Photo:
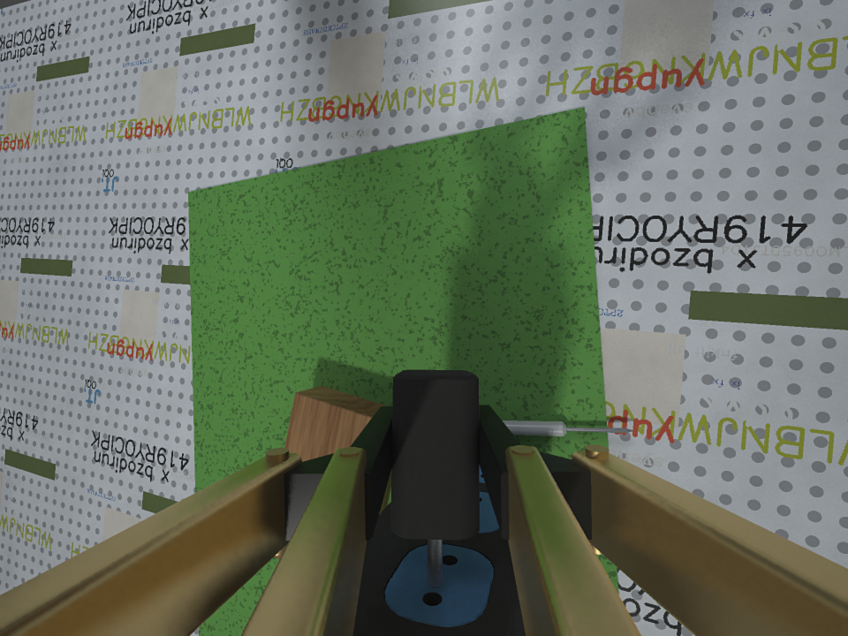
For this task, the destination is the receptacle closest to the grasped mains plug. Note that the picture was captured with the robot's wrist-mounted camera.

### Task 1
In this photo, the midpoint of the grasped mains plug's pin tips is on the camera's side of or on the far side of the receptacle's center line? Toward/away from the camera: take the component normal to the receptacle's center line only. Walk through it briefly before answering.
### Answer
Tip at [434, 566], receptacle at [441, 578]
Gap along the axis ≈ 0.9 mm
Pushed straight in, it lands at [434, 569]
Its miss has a component of 8.6 px away from the camera
Scale that way ≈ 2.05 px/mm
Offset = 8.6 / 2.05 = 4.2 mm
=> far side
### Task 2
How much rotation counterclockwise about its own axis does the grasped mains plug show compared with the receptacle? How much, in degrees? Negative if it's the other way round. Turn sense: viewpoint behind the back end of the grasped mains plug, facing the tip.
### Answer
17
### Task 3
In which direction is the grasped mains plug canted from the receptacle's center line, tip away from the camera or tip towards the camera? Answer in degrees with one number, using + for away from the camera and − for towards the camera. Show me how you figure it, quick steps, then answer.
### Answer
Tip at [434, 566]
50 mm back along its center line: [435, 404]
If it were straight, that would be at [433, 406]
The difference has a component of 2.0 px away from the camera
At about 0.62 px/mm, that's 2.0 / 0.62 = 3.2 mm
Its back end leans asin(3.2 / 50) = 4° that way, so its tip points towards the camera
=> -4
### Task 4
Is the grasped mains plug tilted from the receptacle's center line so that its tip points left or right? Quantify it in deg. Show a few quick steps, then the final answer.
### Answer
Tip at [434, 566]
50 mm back along its center line: [435, 404]
If it were straight, that would be at [433, 406]
The difference has a component of 1.7 px right
At about 3.11 px/mm, that's 1.7 / 3.11 = 0.5 mm
Its back end leans asin(0.5 / 50) = 1° that way, so its tip points left
=> left, 1°
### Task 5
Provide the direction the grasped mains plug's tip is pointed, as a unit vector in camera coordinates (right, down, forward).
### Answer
[-0.01, 1.00, -0.09]
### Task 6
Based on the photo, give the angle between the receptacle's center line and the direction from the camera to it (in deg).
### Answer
58°
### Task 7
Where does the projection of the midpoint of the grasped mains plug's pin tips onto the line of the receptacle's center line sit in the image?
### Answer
[441, 575]
